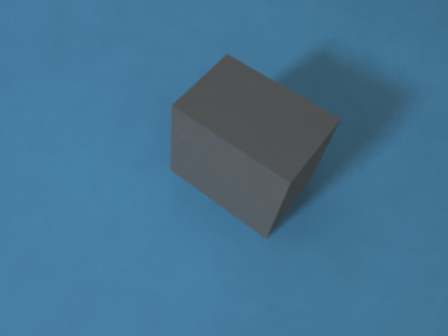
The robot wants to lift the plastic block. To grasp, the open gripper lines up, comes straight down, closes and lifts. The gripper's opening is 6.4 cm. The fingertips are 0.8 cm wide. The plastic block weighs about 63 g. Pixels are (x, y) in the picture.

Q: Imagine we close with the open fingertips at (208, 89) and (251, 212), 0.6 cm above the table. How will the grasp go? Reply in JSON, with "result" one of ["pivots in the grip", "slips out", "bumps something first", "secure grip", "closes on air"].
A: {"result": "bumps something first"}
